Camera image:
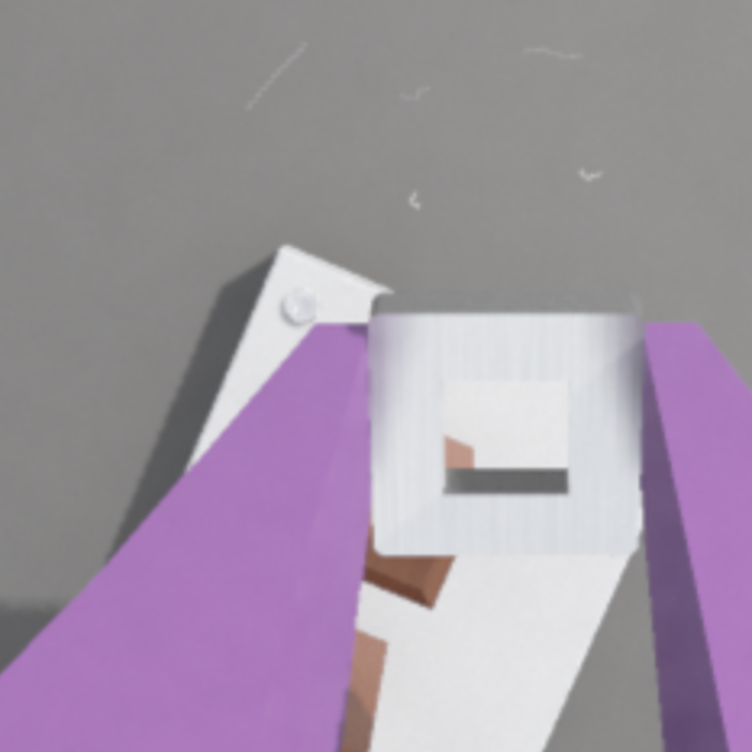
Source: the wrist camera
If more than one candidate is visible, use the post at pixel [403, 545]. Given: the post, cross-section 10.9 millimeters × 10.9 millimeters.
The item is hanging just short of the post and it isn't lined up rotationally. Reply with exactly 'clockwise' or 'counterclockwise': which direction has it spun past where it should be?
counterclockwise

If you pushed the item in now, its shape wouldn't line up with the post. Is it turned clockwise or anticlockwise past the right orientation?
It's turned anticlockwise past it.

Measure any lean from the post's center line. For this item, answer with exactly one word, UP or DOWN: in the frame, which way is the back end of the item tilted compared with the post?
DOWN

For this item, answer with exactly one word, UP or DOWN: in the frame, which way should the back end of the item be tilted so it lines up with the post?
UP

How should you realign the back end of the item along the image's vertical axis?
Tilt it up

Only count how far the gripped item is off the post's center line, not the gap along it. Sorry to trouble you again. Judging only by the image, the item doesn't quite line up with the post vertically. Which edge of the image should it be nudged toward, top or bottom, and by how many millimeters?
Bottom, 14.5 mm

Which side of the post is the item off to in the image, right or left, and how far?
Right, 10.2 mm

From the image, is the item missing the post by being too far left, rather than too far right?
No
